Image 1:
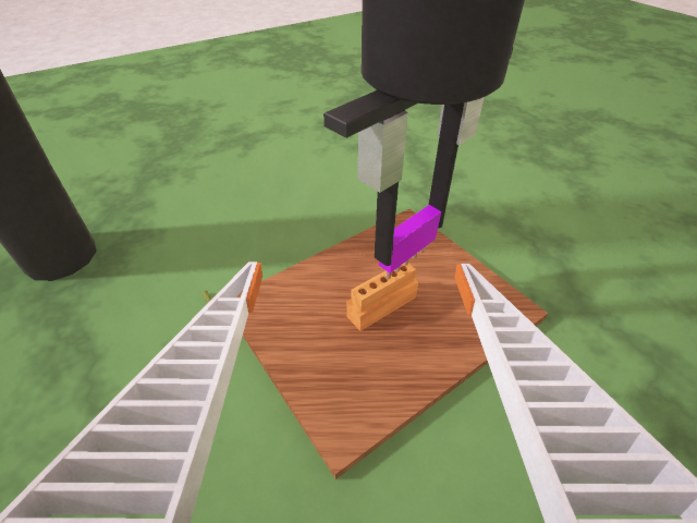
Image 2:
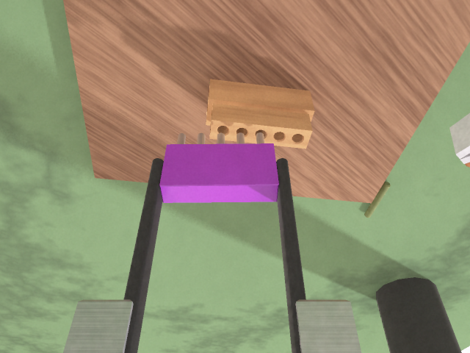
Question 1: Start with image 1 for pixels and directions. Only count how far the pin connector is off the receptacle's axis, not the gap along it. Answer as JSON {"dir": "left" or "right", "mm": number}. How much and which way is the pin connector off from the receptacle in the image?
{"dir": "right", "mm": 12.0}
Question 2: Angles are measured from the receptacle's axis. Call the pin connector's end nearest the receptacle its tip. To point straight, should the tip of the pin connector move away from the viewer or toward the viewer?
toward
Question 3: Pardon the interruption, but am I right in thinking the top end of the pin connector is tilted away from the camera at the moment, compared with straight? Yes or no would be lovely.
No
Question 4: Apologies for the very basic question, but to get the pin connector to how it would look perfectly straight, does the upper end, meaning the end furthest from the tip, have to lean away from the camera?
Yes
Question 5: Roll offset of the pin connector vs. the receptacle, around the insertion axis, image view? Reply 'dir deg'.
ccw 8
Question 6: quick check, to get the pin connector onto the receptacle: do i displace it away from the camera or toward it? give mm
toward the camera, 11.6 mm
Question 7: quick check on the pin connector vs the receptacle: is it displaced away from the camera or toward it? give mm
away from the camera, 11.6 mm
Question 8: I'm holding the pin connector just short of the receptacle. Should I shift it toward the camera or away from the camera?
I should shift it toward the camera.
